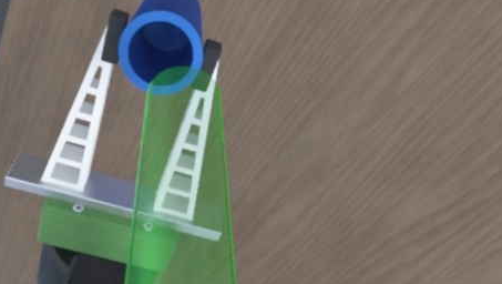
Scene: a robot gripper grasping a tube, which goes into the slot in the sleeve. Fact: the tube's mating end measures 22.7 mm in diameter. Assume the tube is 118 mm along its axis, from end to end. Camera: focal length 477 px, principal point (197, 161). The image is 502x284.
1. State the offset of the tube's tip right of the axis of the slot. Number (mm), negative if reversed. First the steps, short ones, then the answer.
Leading end at (183, 96), slot at (160, 54)
Gap along the axis ≈ 30.9 mm
Pushed straight in, it lands at (185, 68)
Its miss has a component of 27.0 px right
Scale that way ≈ 2.76 px/mm
Offset = 27.0 / 2.76 = 9.8 mm
Final answer: 9.8
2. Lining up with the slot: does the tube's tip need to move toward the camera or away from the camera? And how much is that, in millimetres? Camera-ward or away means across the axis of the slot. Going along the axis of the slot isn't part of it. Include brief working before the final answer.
Leading end at (183, 96), slot at (160, 54)
Gap along the axis ≈ 30.9 mm
Pushed straight in, it lands at (185, 68)
Its miss has a component of 9.3 px away from the camera
Scale that way ≈ 2.7 px/mm
Offset = 9.3 / 2.7 = 3.4 mm
Final answer: Toward, 3.4 mm
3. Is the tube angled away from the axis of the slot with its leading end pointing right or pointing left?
Left
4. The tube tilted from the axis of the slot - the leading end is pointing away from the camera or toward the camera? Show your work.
If it were straight, the tube would be seen about 19° from end-on
It's seen about 35° from end-on
Its back end leans 35 - 19 = 16° away from the camera, so its leading end points toward the camera
Final answer: Toward
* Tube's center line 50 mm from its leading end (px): (181, 220)
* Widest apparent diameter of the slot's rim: 67 px
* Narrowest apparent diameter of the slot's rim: 64 px
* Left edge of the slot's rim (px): (128, 48)
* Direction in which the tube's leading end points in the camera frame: [-0.01, -0.67, 0.74]
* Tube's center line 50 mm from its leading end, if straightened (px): (177, 173)
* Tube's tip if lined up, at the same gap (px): (153, 80)
